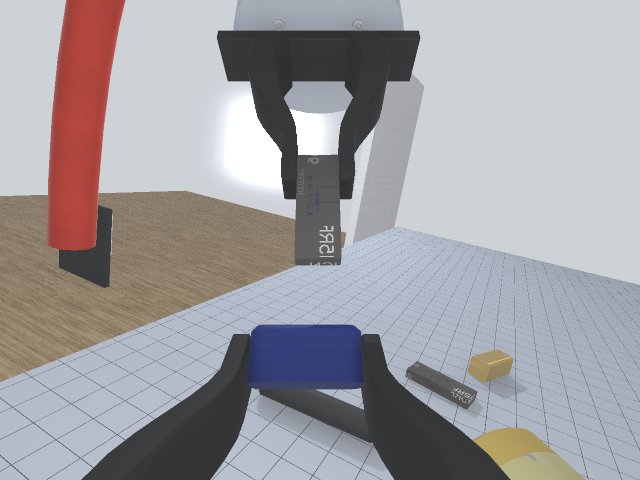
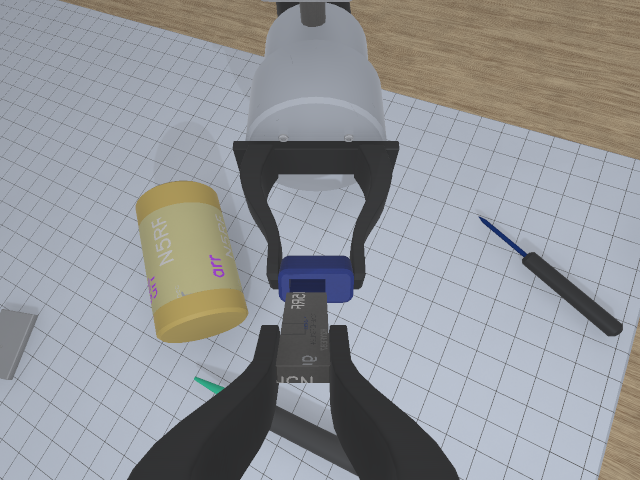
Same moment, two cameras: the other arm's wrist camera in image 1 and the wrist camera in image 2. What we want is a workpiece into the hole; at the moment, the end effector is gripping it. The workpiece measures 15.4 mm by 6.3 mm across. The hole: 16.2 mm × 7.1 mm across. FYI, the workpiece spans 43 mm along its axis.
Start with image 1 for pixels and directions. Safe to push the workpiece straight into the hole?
Not yet. Shift the workpiece 5 mm to the far side. Then guide it straight in.
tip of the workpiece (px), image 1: (318, 261)
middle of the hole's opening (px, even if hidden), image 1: (318, 329)
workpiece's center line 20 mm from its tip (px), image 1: (318, 210)
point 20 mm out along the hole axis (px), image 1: (318, 271)
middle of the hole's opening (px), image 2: (307, 286)
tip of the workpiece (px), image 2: (306, 299)
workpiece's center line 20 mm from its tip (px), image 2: (305, 328)
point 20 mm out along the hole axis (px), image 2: (306, 309)
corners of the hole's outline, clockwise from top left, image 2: (288, 279), (325, 279), (325, 293), (289, 293)
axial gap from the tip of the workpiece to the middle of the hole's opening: 21 mm
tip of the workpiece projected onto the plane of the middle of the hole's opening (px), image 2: (307, 275)
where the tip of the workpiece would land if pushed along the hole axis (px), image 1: (317, 325)
